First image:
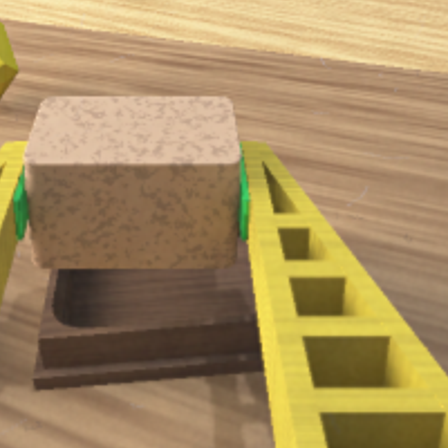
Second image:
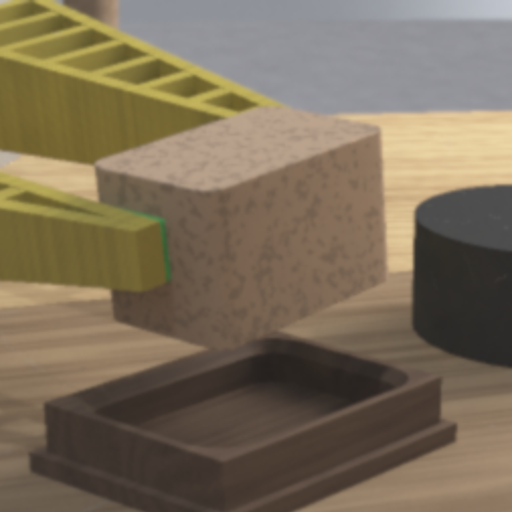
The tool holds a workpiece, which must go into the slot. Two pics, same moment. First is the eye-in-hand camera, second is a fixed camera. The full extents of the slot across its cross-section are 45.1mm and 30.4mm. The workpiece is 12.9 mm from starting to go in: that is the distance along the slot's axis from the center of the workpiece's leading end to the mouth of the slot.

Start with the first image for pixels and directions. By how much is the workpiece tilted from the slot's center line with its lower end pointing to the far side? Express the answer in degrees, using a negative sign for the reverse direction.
1

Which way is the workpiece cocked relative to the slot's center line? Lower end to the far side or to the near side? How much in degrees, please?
1° to the far side

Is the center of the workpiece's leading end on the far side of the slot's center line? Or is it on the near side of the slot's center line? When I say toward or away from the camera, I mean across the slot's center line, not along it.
near side

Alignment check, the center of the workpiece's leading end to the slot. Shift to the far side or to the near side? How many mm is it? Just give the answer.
3.0 mm to the far side

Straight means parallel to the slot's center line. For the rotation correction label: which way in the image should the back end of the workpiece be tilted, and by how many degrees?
Left, 5°

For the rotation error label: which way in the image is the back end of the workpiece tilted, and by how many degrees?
Right, 5°

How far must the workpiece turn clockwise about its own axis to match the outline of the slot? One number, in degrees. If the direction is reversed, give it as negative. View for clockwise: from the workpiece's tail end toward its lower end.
-1

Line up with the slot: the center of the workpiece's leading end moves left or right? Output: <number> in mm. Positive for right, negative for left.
5.8

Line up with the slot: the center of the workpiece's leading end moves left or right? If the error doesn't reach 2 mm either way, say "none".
right
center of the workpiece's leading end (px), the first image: (136, 226)
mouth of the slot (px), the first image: (168, 261)
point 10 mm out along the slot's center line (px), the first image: (164, 225)
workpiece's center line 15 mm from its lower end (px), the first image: (135, 166)
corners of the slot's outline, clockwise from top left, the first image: (73, 226), (260, 210), (281, 304), (58, 323)
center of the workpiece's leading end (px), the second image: (254, 297)
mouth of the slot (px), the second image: (248, 389)
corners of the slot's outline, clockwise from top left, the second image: (77, 402), (271, 337), (410, 376), (222, 449)
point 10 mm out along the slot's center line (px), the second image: (247, 328)
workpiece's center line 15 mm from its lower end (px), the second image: (246, 204)
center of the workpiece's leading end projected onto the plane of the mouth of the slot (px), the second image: (255, 376)
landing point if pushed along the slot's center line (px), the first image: (143, 275)

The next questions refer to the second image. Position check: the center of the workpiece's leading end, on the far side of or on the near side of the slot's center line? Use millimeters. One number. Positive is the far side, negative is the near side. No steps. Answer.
6.4

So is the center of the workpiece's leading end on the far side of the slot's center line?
yes
